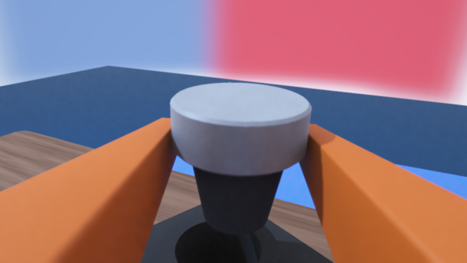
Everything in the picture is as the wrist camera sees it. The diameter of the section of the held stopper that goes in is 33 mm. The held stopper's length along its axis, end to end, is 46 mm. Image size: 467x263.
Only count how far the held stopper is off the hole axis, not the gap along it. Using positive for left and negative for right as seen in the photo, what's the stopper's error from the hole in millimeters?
-6 mm
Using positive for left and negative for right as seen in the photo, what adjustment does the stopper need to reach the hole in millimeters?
+6 mm
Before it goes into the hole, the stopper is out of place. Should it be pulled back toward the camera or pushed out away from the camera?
Pulled back
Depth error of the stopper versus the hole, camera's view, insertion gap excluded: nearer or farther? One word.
farther
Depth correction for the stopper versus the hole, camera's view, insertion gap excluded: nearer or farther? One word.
nearer
